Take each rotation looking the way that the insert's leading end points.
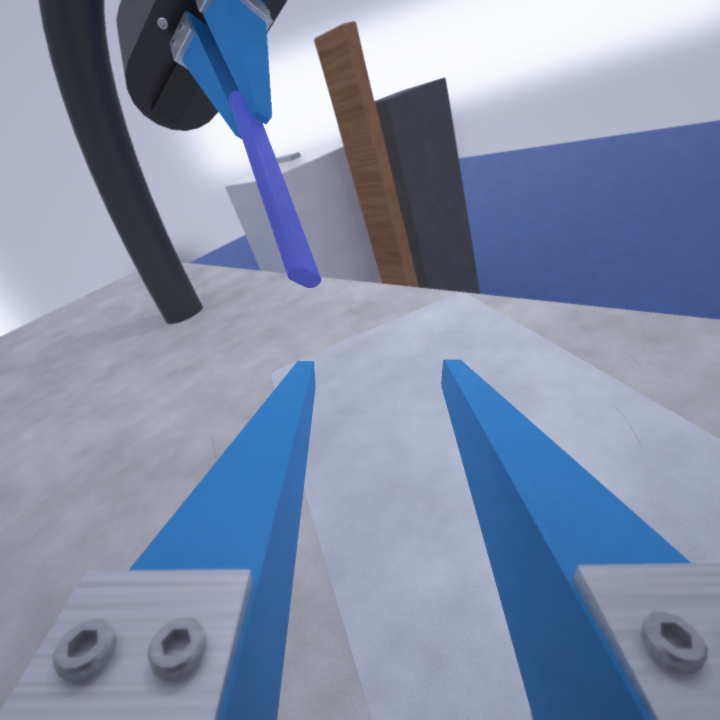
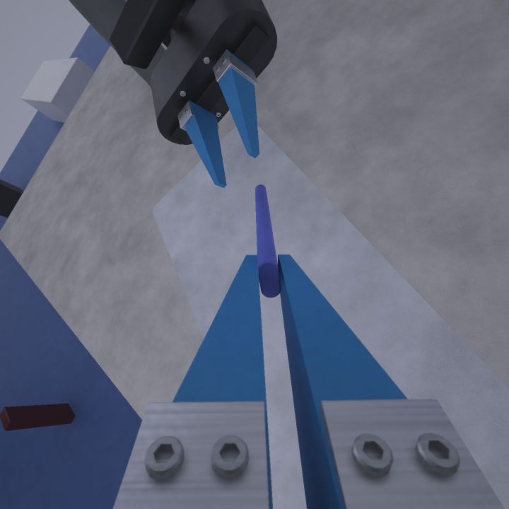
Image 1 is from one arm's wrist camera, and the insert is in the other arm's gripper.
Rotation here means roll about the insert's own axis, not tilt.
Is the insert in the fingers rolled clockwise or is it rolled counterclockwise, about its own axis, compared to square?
Counterclockwise
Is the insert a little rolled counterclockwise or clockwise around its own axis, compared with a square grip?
Counterclockwise
